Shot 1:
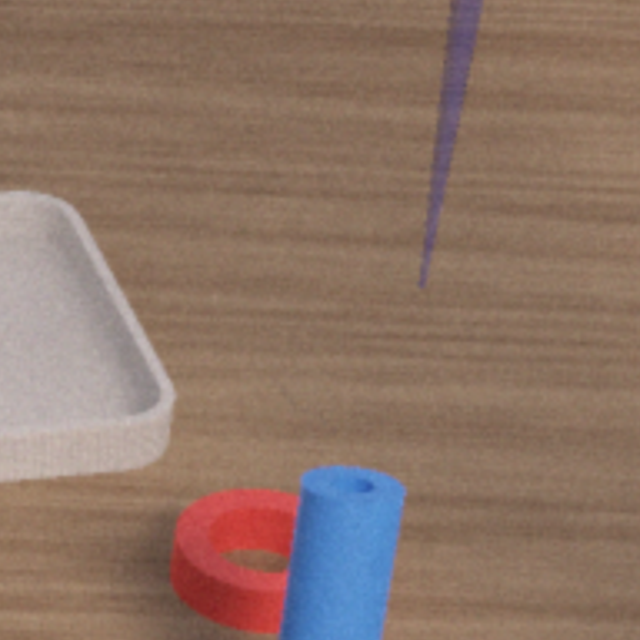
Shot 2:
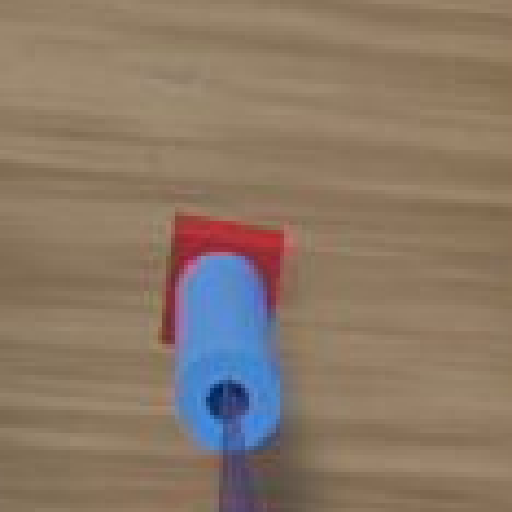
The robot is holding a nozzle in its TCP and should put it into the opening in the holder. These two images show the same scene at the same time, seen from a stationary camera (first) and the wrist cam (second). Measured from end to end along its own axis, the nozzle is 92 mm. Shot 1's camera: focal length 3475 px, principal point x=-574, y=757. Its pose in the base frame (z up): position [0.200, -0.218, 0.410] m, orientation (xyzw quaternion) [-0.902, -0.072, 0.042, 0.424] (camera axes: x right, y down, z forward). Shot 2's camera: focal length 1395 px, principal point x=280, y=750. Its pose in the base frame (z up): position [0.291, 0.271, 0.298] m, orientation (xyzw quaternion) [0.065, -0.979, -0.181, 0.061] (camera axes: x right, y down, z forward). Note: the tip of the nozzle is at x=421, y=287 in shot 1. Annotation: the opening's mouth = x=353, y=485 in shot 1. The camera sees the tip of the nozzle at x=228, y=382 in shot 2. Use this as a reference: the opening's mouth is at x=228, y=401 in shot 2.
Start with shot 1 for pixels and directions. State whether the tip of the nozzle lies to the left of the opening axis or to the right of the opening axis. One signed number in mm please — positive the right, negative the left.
6.2

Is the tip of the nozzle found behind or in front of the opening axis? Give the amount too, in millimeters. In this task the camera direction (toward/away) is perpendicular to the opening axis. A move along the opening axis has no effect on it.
In front, 17.7 mm

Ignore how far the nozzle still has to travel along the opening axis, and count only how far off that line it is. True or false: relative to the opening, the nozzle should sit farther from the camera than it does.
True

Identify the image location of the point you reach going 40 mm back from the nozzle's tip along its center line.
x=459, y=46

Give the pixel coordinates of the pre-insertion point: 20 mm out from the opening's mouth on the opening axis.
x=369, y=376

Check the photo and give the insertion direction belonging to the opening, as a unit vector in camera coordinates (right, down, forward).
[-0.03, 0.90, 0.44]

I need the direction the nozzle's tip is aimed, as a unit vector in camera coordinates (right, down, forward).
[-0.03, 0.90, 0.44]

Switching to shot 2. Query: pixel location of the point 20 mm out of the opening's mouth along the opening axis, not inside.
x=231, y=448

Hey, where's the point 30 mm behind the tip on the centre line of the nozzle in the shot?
x=235, y=472

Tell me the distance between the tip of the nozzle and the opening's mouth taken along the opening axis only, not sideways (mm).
42.3 mm

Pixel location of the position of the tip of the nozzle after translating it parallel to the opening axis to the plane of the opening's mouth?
x=221, y=288

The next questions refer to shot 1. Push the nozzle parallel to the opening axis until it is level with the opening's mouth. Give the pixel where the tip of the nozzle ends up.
x=383, y=526
